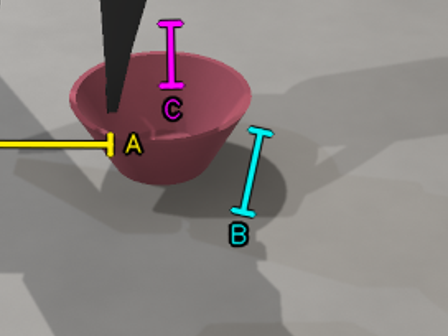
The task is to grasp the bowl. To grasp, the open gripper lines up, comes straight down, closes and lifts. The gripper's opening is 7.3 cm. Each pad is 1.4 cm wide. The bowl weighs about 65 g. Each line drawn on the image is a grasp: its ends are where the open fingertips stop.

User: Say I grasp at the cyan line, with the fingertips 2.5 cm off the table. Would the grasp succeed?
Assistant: No.
